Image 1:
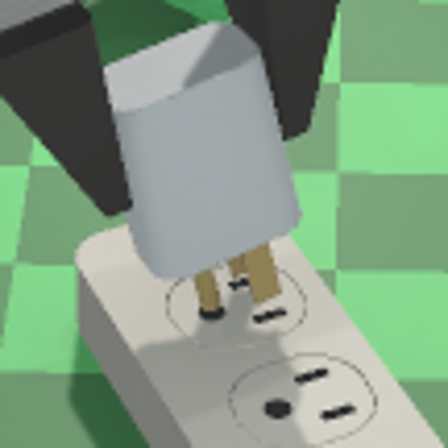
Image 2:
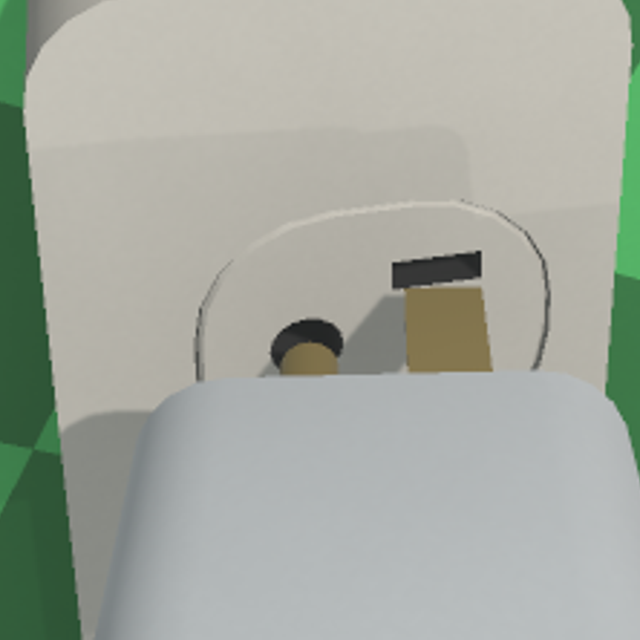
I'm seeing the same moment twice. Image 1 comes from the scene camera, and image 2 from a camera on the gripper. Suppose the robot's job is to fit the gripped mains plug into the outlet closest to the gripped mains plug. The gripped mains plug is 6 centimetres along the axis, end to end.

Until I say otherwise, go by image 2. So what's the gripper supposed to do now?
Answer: Tilt the gripped mains plug's rear end 8° to the right and 11° away from the viewer, pivoting on its tip. Then push it straight in.
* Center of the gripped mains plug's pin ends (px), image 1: [236, 295]
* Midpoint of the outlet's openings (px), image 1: [236, 304]
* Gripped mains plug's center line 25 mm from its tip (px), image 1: [210, 202]
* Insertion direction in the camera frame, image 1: [-0.04, 0.84, 0.54]
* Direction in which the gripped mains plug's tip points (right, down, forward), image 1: [0.19, 0.86, 0.48]
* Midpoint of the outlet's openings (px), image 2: [376, 337]
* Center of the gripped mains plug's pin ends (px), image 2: [381, 362]
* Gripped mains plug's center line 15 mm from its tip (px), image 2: [383, 488]
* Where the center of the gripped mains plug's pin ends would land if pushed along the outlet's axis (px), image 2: [375, 338]
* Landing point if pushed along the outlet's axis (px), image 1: [236, 305]
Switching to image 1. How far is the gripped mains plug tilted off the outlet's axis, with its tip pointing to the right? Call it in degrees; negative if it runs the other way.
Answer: 13
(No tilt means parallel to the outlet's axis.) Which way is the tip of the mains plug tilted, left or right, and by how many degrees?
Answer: Right, 13 degrees
